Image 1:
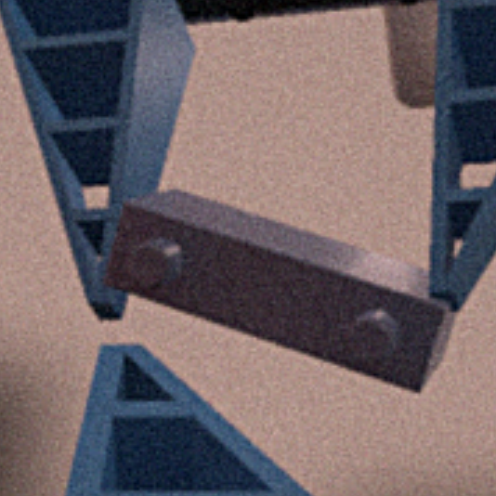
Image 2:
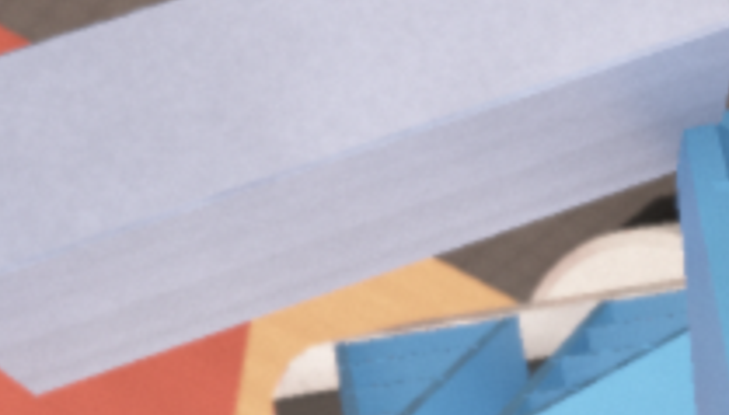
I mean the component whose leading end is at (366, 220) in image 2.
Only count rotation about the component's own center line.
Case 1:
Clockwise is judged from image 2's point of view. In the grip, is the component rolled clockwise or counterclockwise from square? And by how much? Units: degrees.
20 deg counterclockwise

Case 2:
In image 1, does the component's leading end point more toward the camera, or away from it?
Toward

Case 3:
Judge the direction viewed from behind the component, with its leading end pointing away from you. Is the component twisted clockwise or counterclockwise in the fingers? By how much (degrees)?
20 deg counterclockwise

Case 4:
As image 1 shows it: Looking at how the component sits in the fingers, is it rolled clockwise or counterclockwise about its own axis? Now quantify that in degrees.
20 deg clockwise
